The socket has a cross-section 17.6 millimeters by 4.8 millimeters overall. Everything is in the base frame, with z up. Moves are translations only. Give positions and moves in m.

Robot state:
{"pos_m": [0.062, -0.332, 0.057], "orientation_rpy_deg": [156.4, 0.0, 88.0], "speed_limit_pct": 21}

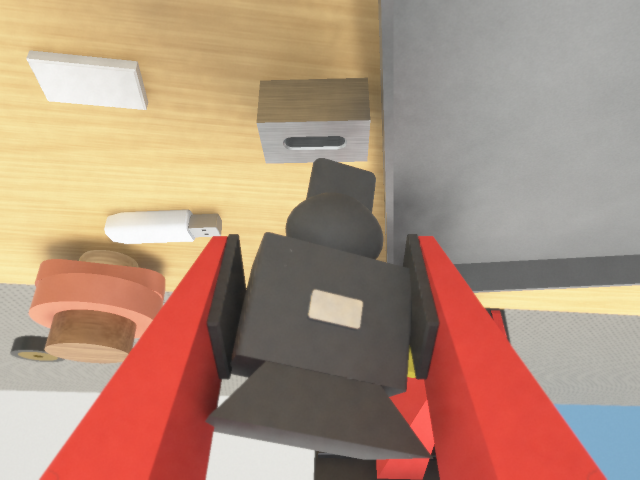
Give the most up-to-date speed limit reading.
21%
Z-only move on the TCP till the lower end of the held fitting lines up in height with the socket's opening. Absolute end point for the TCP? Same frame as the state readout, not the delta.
[0.062, -0.332, 0.043]
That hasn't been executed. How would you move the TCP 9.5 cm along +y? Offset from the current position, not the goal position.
[0.000, 0.095, 0.000]
